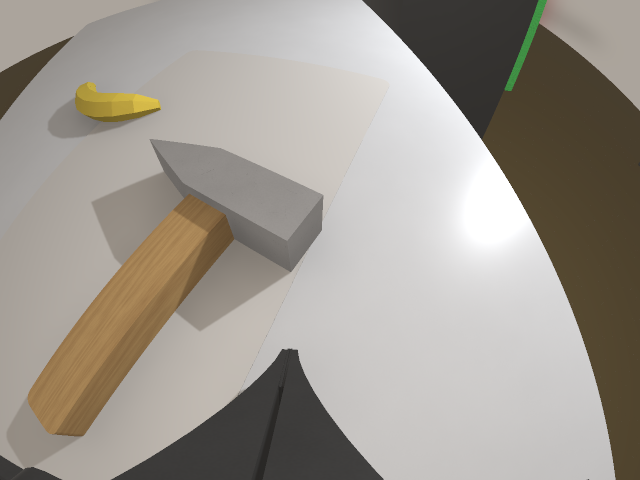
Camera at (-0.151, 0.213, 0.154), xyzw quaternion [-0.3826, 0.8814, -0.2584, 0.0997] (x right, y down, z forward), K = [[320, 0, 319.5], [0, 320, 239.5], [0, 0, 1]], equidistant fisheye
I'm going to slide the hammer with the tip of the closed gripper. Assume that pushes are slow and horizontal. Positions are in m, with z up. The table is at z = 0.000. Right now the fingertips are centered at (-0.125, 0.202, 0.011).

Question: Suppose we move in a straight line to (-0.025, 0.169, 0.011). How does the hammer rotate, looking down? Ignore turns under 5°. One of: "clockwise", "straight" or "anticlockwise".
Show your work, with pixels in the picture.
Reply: The push goes from (290, 361) to (223, 193).
In the picture, it goes mostly up.
The center of mass is at (225, 204). Projected to the push's height, it's at (227, 209).
The push's line passes through the center of mass.
Pushing up, through the center of mass, slides it with almost no turn.
Answer: straight

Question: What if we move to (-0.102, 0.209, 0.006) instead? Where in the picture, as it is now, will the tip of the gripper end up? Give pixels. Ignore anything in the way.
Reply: (246, 335)

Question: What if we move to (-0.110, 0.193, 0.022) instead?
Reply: (281, 316)

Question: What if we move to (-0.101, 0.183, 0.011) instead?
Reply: (287, 297)
